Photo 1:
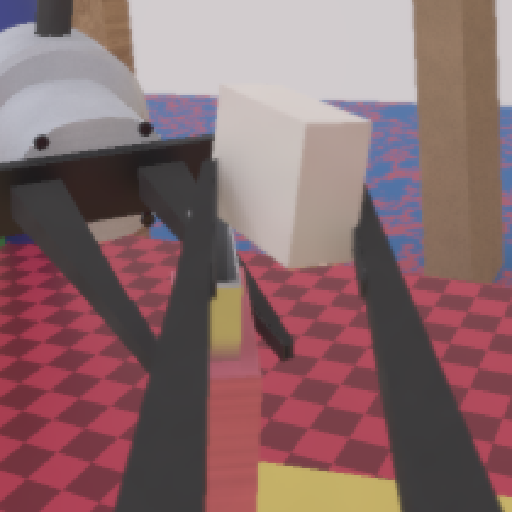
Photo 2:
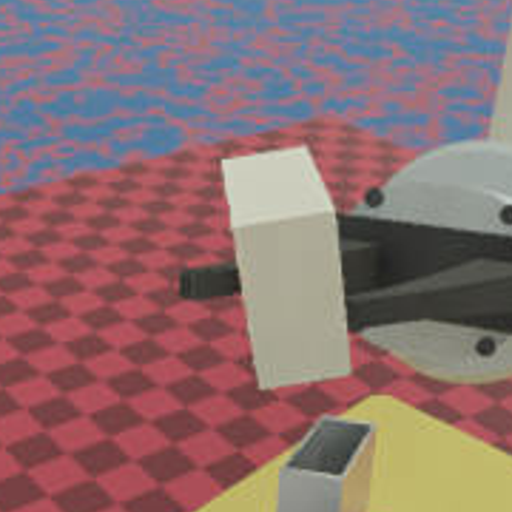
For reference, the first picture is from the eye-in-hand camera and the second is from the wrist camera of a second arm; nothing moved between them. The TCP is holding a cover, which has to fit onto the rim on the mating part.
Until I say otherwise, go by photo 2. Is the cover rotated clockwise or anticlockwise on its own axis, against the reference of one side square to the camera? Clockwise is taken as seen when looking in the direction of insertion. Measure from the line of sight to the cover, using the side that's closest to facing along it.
Anticlockwise

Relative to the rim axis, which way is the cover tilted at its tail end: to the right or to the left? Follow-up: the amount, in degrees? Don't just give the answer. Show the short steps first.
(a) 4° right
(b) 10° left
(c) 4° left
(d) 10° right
Leading end at (293, 337)
20 mm back along its center line: (277, 216)
If it were straight, that would be at (303, 208)
The difference has a component of 23.8 px to the left
At about 6.71 px/mm, that's 23.8 / 6.71 = 3.5 mm
Its tail end leans asin(3.5 / 20) = 10° that way, so its leading end points to the right
Answer: b

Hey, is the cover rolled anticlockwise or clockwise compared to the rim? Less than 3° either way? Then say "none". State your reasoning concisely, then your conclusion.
Across its leading end, its midline runs from (251, 344) to (335, 330)
Matched to the rim, that would run from (253, 337) to (335, 338)
So it's rolled about 22° anticlockwise
Answer: Anticlockwise

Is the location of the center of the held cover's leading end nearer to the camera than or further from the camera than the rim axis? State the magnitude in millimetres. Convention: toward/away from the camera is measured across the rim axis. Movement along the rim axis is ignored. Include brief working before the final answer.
Photo 2: leading end at (293, 337), rim at (331, 444)
Photo 1: leading end at (275, 234), rim at (213, 246)
Let g be the gap along the axis, d the offset away from photo 2's camera, and s the offset to the right in photo 2
s ≈ -7.2 mm
In photo 2 it looks 16.4 mm out along the axis: 0.94 g + 0.35 d + 0.01 s = 16.4
In photo 1 it looks 2.2 mm out along the axis: 0.8 g - 0.57 d - 0.18 s = 2.2
Solving: g = 11.9 mm, d = 15.1 mm
Answer: Further, 15.1 mm

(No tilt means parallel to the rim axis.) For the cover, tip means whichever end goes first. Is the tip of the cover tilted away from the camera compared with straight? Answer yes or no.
yes

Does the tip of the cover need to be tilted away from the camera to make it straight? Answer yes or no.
no

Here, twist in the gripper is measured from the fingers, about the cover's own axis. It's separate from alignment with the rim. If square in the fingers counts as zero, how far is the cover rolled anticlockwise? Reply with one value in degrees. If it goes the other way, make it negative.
28
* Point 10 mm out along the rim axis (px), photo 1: (213, 205)
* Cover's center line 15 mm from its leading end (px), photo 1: (284, 155)
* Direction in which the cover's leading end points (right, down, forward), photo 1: [-0.11, 0.98, 0.13]
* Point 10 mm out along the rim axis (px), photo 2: (337, 380)
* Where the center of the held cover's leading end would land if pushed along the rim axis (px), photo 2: (288, 409)
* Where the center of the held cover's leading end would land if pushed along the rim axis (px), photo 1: (272, 286)
